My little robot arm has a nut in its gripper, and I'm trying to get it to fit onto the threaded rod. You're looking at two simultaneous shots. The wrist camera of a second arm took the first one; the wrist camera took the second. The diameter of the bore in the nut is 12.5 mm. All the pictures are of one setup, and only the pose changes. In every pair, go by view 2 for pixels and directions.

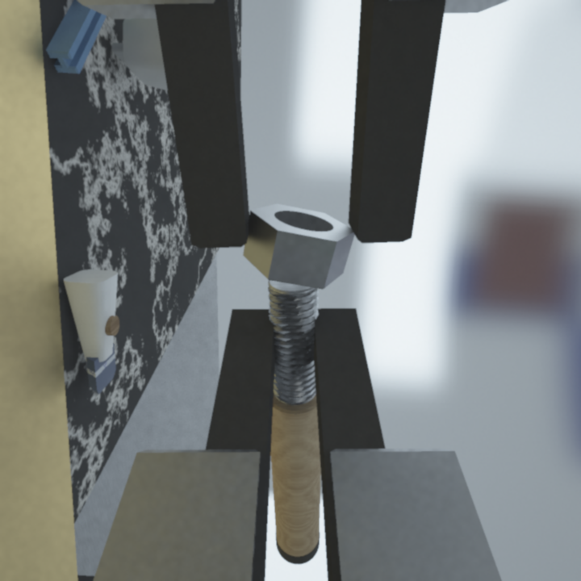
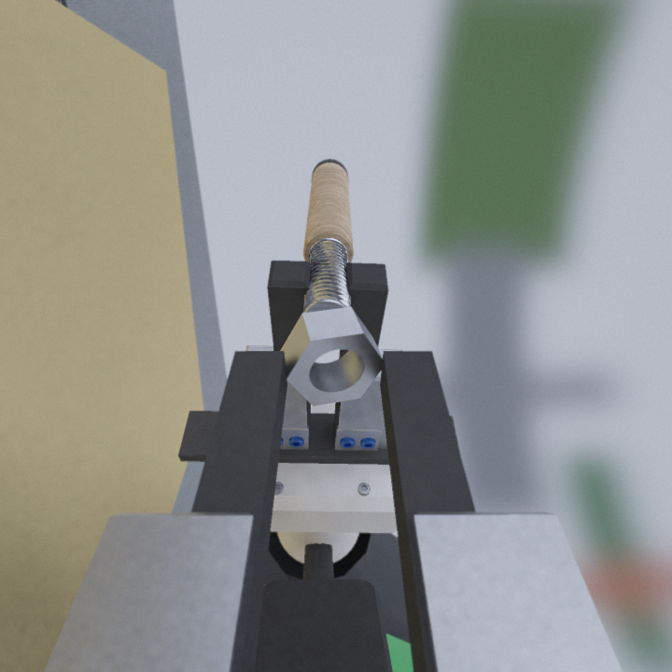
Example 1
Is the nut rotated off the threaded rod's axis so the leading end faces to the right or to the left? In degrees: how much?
left, 13 deg
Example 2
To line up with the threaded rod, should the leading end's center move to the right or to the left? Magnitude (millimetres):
left, 0.2 mm
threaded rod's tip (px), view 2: (327, 320)
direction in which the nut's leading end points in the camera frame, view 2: [-0.23, -0.60, 0.77]

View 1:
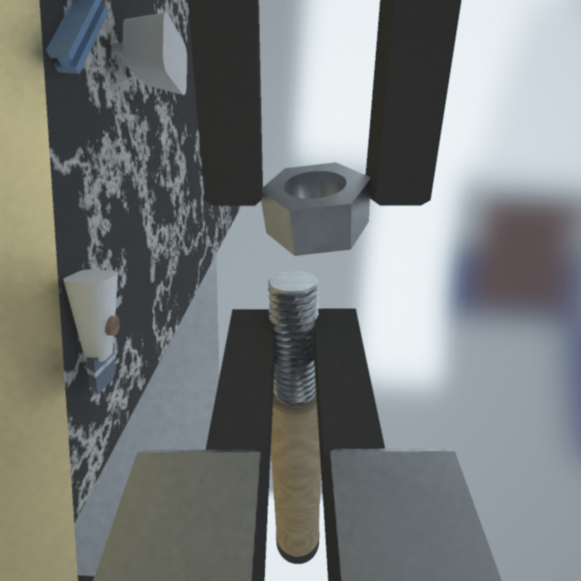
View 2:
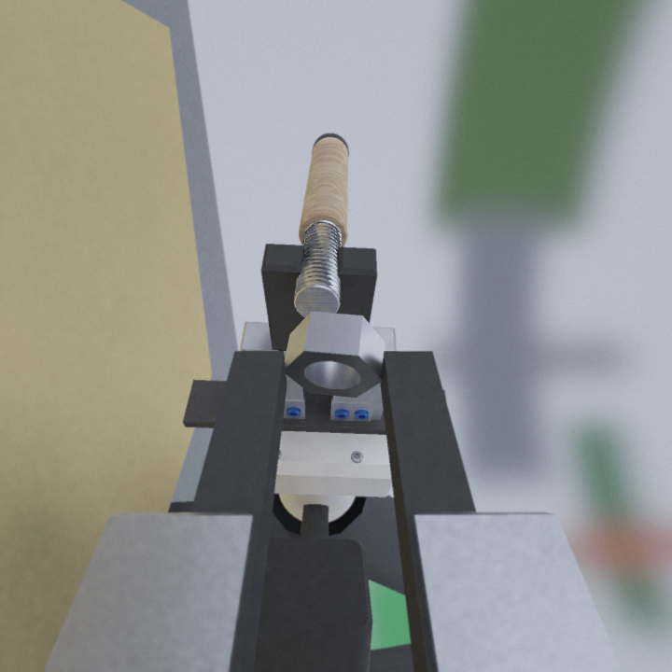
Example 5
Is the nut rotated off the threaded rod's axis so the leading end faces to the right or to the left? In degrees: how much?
right, 4 deg
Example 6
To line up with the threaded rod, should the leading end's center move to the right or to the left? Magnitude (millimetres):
left, 5.5 mm
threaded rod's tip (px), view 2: (316, 304)
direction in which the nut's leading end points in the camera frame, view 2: [0.11, -0.83, 0.55]
